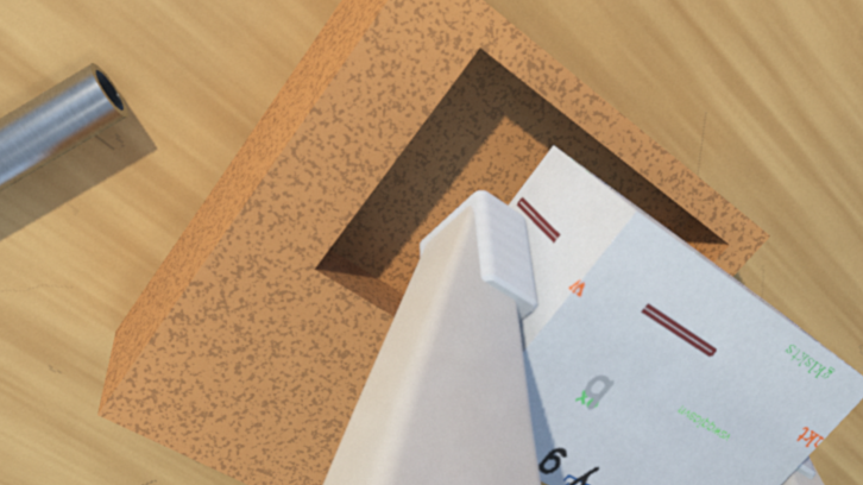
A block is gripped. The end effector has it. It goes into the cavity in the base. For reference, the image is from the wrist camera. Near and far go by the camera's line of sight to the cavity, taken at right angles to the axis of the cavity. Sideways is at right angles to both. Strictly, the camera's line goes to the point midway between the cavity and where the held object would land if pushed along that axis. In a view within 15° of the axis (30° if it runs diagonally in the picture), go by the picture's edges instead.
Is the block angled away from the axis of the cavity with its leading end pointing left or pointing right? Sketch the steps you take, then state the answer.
Leading end at (597, 322)
20 mm back along its center line: (658, 390)
If it were straight, that would be at (648, 391)
The difference has a component of 8.5 px right
At about 7.4 px/mm, that's 8.5 / 7.4 = 1.1 mm
Its rear end leans asin(1.1 / 20) = 3° that way, so its leading end points left
So: Left

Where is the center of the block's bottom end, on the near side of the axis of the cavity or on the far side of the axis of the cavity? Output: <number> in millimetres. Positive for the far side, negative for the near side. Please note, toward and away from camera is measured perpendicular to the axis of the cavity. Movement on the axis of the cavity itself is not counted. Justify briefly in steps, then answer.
Leading end at (597, 322), cavity at (529, 256)
Gap along the axis ≈ 16.8 mm
Pushed straight in, it lands at (562, 276)
Its miss has a component of 35.2 px to the far side
Scale that way ≈ 5.0 px/mm
Offset = 35.2 / 5.0 = 7.0 mm
So: 7.0

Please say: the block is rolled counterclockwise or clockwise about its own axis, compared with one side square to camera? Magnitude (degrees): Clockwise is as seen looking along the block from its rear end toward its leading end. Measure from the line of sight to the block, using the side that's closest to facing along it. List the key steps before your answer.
Across its leading end, its midline runs from (527, 407) to (671, 231)
Square to the camera, that would run from (511, 396) to (685, 245)
So it's rolled about 12° counterclockwise
So: 12° counterclockwise

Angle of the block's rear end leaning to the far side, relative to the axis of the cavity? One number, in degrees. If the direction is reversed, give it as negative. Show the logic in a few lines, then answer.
Leading end at (597, 322)
20 mm back along its center line: (658, 390)
If it were straight, that would be at (648, 391)
The difference has a component of 5.2 px to the far side
At about 5.6 px/mm, that's 5.2 / 5.6 = 0.9 mm
Its rear end leans asin(0.9 / 20) = 3° that way, so its leading end points to the near side
So: 3

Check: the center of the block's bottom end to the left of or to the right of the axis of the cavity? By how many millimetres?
2.5 mm right

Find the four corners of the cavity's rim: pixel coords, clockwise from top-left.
(480, 47), (729, 244), (568, 421), (314, 269)

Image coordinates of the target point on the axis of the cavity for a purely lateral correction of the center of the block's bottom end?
(561, 301)
